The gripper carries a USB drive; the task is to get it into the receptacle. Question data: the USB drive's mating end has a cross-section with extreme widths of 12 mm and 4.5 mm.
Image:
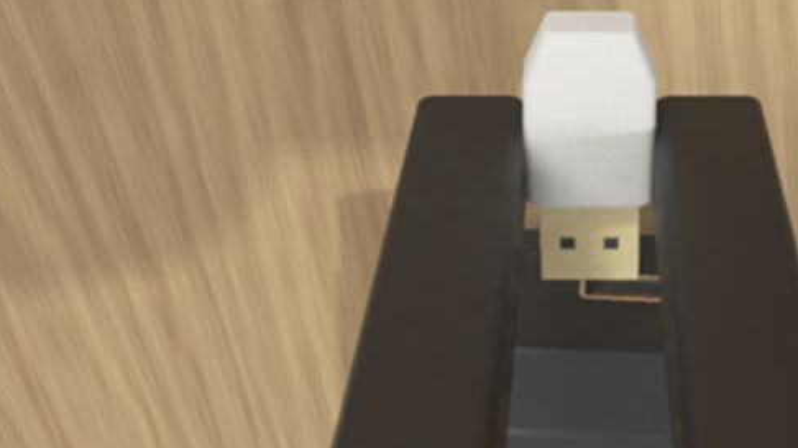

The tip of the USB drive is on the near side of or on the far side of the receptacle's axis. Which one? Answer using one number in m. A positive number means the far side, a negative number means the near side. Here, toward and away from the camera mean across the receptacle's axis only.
-0.0133
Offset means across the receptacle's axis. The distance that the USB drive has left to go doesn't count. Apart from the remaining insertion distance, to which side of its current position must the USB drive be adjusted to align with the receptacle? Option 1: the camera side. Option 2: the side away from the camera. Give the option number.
2
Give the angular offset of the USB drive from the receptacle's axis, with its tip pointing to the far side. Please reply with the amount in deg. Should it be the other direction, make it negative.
0
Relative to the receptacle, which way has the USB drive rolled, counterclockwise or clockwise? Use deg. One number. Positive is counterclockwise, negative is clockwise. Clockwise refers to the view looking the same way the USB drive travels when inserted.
1
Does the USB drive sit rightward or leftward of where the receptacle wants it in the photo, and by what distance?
Leftward, 5.2 mm
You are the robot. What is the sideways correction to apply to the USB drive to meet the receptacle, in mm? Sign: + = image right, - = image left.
+5.2 mm
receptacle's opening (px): (627, 287)
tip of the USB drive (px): (589, 270)
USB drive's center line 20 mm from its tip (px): (589, 131)
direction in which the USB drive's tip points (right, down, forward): [0.00, 0.86, 0.52]
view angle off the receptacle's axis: 54 degrees
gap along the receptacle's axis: 0.0119 m
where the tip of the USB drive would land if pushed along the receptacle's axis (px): (584, 344)
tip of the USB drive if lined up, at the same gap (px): (633, 216)
